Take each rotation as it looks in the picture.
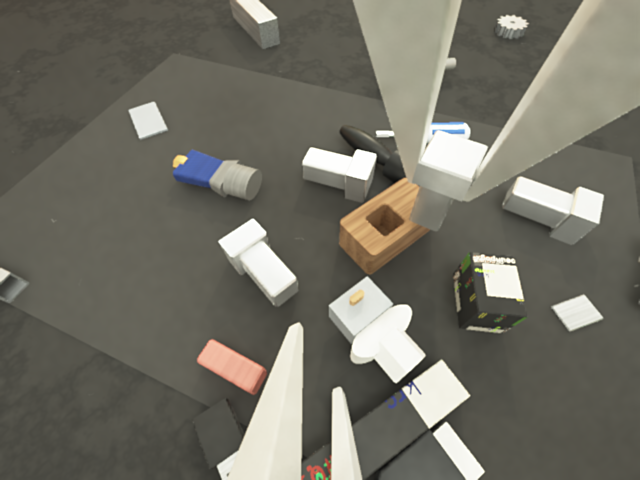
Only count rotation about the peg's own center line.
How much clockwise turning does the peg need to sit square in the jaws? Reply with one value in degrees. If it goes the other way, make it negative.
-3.8
